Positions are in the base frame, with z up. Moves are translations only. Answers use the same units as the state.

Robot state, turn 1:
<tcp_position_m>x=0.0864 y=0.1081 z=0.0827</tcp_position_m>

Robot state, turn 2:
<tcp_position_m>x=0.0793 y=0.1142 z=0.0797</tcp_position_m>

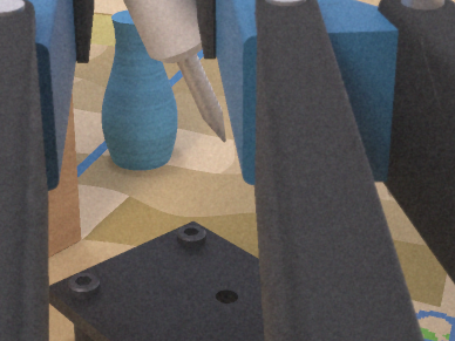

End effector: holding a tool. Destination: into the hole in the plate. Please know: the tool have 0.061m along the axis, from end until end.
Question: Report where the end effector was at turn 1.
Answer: x=0.0864 y=0.1081 z=0.0827
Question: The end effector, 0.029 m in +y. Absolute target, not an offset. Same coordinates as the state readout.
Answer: x=0.0793 y=0.1432 z=0.0797
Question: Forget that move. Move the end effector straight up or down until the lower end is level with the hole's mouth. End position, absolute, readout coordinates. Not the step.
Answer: x=0.0793 y=0.1142 z=0.0464
